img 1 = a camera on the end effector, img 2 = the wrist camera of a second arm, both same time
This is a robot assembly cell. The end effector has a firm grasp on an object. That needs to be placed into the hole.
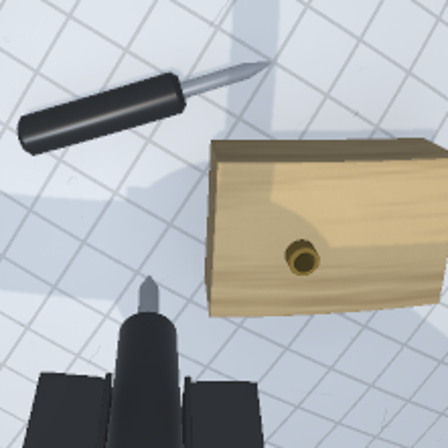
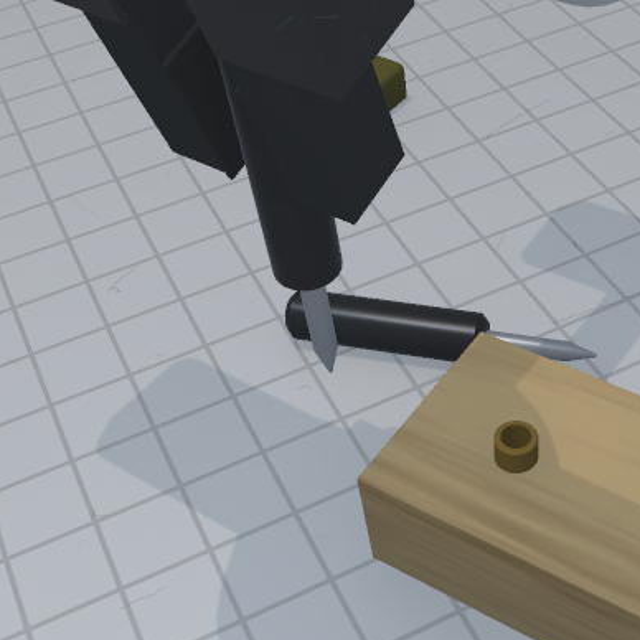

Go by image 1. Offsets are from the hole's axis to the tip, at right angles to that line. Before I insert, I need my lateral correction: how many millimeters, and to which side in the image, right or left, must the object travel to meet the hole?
44.4 mm, right
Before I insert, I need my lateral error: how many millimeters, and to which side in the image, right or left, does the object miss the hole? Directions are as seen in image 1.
44.4 mm, left
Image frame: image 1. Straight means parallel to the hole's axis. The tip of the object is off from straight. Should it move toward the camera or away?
away
